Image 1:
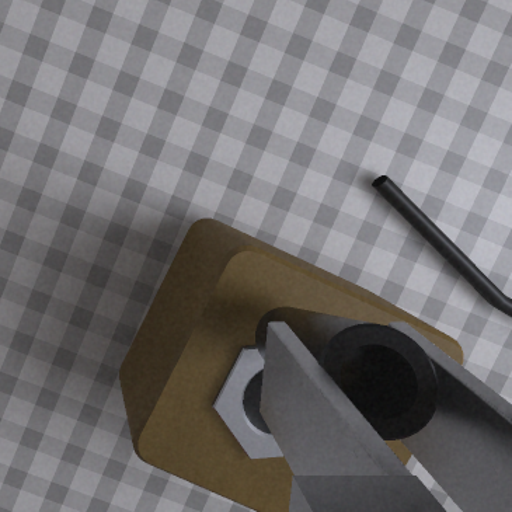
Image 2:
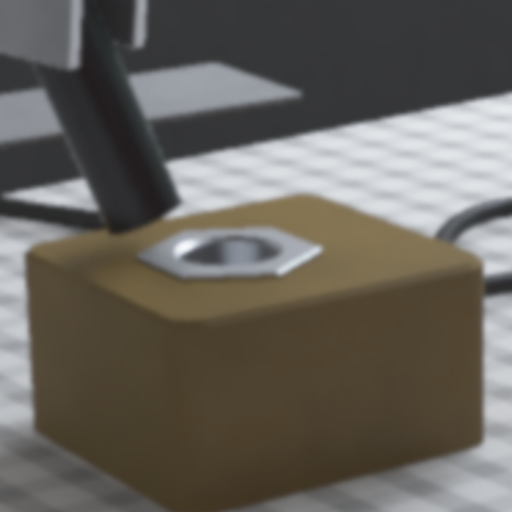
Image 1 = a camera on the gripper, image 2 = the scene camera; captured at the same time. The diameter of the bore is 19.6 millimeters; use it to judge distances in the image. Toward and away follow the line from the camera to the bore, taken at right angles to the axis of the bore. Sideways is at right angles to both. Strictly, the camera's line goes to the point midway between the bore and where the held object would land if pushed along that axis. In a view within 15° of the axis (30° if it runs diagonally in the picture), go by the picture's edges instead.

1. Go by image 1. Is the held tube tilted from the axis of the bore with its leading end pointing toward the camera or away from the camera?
away
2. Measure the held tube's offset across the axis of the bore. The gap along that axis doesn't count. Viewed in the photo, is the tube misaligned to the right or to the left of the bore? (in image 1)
Right
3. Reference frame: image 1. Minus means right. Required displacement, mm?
12.0 mm
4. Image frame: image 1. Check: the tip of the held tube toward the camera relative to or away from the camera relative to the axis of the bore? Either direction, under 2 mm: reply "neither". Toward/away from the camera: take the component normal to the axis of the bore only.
toward
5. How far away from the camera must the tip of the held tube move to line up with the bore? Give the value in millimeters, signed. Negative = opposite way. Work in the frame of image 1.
15.0
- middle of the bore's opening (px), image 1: (281, 402)
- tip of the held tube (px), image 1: (289, 339)
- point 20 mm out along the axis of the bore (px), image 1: (319, 452)
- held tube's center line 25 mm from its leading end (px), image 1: (318, 353)
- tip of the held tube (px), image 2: (145, 217)
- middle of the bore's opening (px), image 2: (229, 250)
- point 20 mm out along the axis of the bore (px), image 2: (225, 150)
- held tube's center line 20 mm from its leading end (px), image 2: (104, 125)
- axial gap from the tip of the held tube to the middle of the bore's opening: 4.5 mm
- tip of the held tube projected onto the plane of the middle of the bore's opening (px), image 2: (146, 239)
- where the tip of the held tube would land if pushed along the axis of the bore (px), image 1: (281, 332)
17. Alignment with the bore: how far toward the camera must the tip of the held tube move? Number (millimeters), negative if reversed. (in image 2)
10.4
